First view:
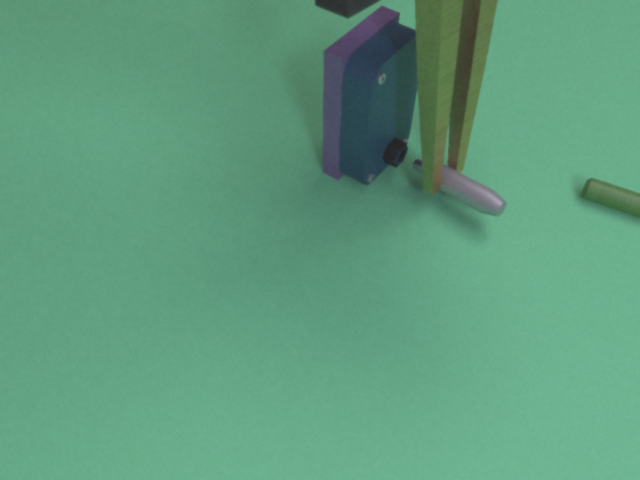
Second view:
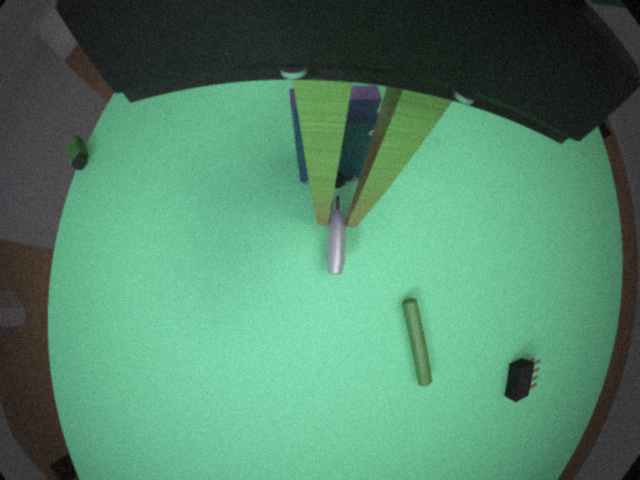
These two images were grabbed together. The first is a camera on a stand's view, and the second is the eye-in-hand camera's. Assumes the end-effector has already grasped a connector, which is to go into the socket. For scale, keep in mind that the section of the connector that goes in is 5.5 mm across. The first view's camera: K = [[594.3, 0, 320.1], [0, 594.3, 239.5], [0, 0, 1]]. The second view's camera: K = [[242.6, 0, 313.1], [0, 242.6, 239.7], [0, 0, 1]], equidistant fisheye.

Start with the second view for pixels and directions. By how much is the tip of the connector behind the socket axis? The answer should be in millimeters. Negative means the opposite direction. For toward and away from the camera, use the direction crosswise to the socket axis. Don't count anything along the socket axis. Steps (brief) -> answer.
The second view: tip at (337, 197), socket at (335, 185)
The first view: tip at (415, 163), socket at (401, 155)
Let g be the gap along the axis, d the offset away from the second view's camera, and s the offset to the right in the second view
s ≈ 0.3 mm
In the second view it looks 7.2 mm out along the axis: 0.94 g + 0.35 d = 7.2
In the first view it looks 0.1 mm across the axis (down is positive): 0.59 d - 0.81 s = 0.1
Solving: g = 7.4 mm, d = 0.6 mm
=> 0.6

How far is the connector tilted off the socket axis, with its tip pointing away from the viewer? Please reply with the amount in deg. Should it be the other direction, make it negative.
8

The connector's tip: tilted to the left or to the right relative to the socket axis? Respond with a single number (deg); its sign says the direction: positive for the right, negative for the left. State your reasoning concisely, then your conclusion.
Tip at (337, 197)
30 mm back along its center line: (336, 243)
If it were straight, that would be at (343, 245)
The difference has a component of 6.9 px to the left
At about 1.7 px/mm, that's 6.9 / 1.7 = 4.1 mm
Its tail end leans asin(4.1 / 30) = 8° that way, so its tip points to the right
=> 8
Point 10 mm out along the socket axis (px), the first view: (419, 164)
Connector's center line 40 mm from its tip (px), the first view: (486, 201)
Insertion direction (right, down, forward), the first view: [-0.80, -0.48, 0.37]
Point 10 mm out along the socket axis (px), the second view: (337, 200)
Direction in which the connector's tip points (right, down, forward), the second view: [0.06, -0.96, 0.27]
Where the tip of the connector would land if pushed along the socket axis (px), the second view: (336, 186)
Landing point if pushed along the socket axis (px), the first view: (401, 156)

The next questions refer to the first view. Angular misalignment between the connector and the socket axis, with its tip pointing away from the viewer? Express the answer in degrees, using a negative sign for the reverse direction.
11

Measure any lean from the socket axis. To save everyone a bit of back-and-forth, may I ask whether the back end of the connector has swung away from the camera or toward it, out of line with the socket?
Toward

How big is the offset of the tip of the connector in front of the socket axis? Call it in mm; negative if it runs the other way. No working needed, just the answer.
-0.7
